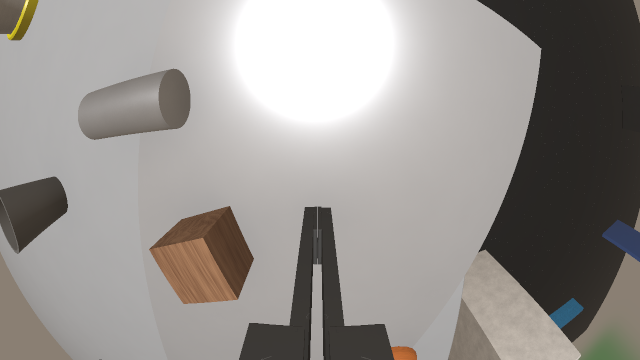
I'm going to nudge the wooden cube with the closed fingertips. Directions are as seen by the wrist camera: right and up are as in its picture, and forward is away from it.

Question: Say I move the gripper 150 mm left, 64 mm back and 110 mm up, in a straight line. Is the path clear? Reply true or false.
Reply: false

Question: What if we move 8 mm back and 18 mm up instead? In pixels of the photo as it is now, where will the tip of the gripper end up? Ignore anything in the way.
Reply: (317, 194)
